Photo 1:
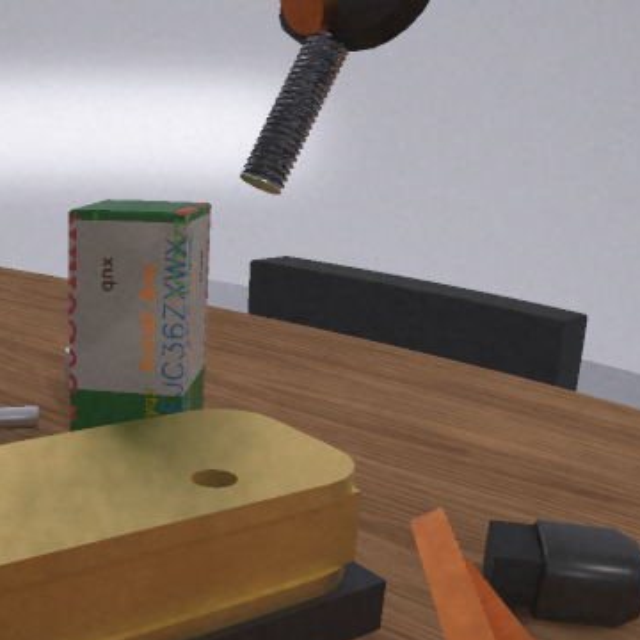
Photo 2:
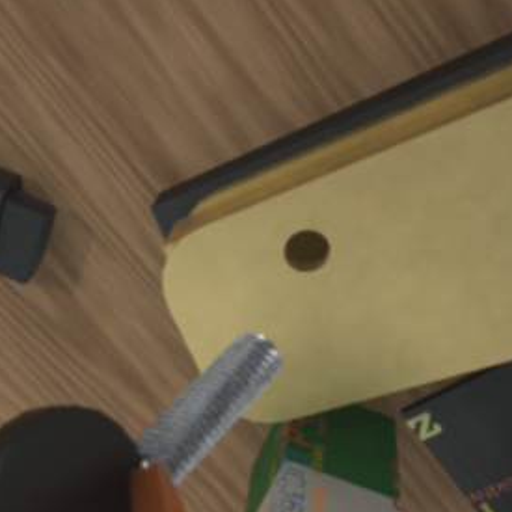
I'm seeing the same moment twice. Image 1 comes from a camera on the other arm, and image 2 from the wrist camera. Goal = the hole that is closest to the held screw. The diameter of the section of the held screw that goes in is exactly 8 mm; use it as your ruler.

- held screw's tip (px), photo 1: (259, 185)
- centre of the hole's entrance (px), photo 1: (214, 478)
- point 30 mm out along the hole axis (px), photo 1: (220, 324)
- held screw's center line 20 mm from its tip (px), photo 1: (308, 84)
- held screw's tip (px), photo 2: (258, 353)
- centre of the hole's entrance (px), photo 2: (306, 251)
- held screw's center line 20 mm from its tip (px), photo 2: (181, 437)
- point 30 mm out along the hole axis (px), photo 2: (298, 317)
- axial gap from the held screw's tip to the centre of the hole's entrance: 55.9 mm
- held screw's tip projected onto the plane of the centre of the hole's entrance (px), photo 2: (286, 218)
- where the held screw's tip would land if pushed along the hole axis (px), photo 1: (244, 491)
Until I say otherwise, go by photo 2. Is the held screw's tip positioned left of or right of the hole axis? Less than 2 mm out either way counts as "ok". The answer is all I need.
left
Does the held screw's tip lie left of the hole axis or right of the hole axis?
left
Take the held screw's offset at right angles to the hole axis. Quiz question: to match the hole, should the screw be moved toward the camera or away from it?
Away from it
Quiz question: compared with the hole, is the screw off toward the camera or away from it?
Toward it
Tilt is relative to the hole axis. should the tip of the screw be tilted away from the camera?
yes
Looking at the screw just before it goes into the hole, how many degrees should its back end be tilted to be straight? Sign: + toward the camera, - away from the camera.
+12°
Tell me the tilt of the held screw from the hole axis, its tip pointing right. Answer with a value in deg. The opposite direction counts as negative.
23
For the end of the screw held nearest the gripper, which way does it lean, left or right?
left
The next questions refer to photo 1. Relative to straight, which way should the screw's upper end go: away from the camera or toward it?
Its upper end should go toward the camera.
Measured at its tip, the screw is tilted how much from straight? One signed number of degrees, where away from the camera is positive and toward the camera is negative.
-15°
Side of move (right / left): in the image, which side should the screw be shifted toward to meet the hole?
Left
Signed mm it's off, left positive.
-5.8 mm
